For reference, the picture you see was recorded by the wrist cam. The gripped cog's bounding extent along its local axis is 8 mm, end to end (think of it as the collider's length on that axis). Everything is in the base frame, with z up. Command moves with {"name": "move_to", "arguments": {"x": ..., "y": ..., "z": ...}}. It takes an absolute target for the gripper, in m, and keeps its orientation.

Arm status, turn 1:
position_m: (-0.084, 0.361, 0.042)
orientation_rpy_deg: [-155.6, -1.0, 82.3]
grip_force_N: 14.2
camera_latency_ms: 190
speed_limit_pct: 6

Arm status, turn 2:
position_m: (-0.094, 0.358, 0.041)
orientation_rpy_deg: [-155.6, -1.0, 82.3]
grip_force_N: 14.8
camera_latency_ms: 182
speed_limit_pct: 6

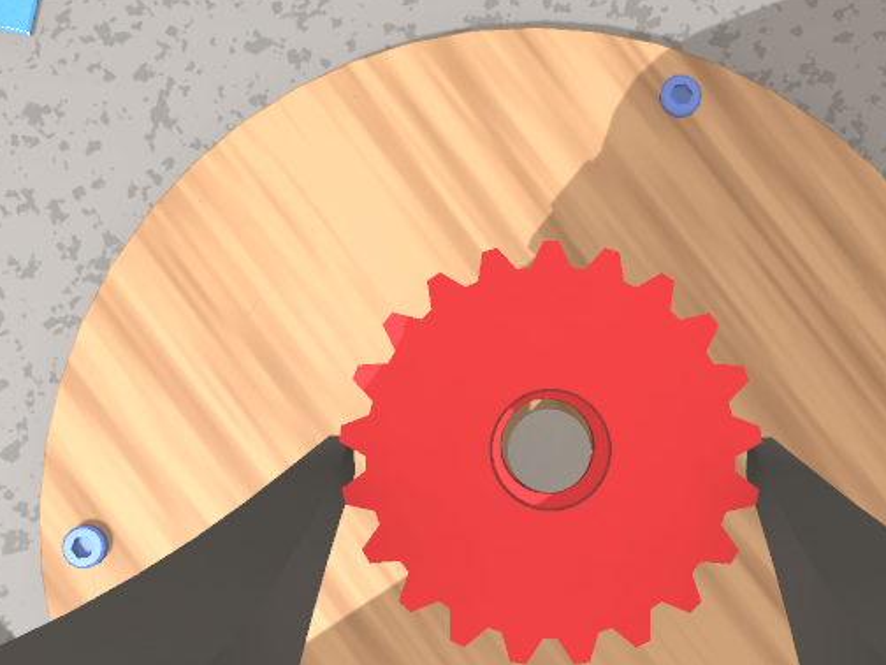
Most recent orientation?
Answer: [-155.6, -1.0, 82.3]
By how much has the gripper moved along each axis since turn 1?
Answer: (-0.010, -0.003, -0.001)
